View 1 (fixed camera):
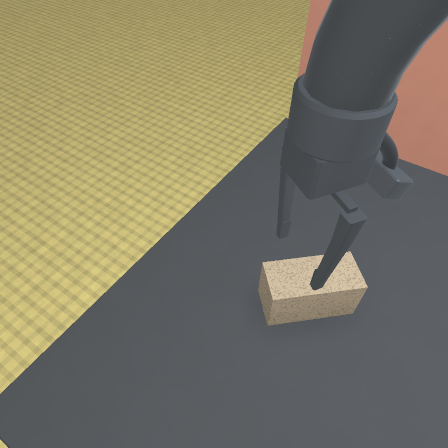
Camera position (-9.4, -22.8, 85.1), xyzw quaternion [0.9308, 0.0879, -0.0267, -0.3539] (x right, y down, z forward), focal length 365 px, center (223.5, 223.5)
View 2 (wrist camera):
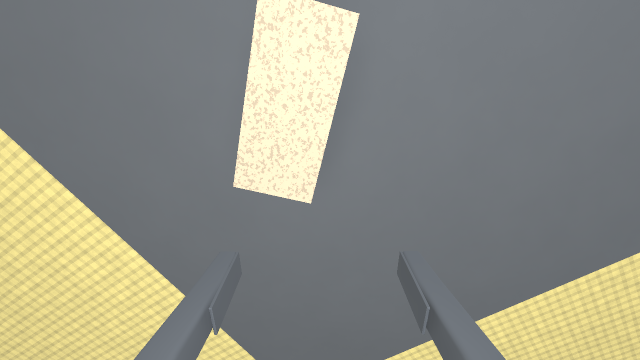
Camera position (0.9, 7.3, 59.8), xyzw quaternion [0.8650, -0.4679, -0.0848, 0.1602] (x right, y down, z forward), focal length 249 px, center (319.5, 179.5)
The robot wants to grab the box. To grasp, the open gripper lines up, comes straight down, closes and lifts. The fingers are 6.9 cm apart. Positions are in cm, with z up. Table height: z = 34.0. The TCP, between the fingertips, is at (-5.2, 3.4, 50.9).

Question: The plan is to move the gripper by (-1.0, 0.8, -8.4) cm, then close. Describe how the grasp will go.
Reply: The fingers miss it, and close on air.

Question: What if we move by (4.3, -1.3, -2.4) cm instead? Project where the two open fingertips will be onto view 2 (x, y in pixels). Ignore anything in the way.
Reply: (319, 181) and (460, 181)

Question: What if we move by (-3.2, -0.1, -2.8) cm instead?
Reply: (232, 268) and (350, 268)

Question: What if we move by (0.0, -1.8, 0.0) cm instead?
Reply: (276, 280) and (428, 280)

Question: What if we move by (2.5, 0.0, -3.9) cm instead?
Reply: (281, 185) and (406, 185)

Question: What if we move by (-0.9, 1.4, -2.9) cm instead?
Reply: (225, 227) and (352, 227)

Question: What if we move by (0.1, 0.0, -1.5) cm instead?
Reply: (250, 240) and (390, 240)

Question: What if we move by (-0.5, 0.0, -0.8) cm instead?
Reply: (240, 259) and (386, 258)

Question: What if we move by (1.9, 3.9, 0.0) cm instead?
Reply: (171, 183) and (350, 183)
